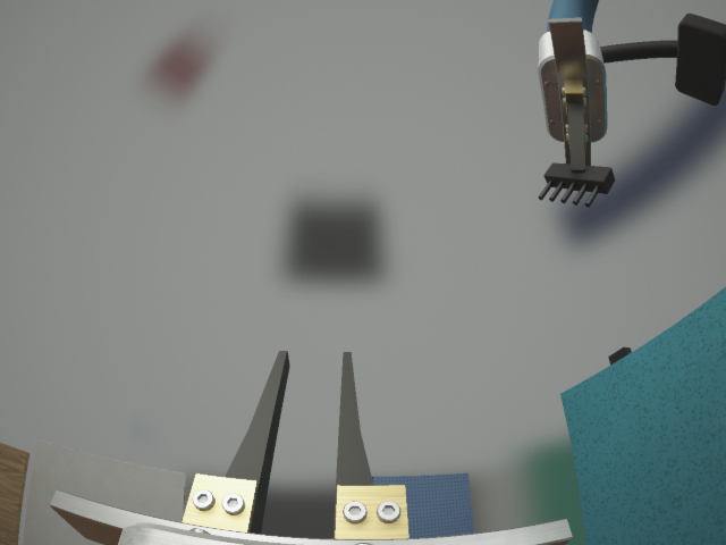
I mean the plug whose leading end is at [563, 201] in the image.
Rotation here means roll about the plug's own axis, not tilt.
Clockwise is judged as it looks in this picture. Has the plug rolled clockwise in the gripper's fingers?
no
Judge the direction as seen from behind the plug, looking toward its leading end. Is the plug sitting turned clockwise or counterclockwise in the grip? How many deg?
clockwise, 18.8°
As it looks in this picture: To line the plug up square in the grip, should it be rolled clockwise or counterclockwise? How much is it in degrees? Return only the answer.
clockwise, 18.8°
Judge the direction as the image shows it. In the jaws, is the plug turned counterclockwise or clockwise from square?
counterclockwise
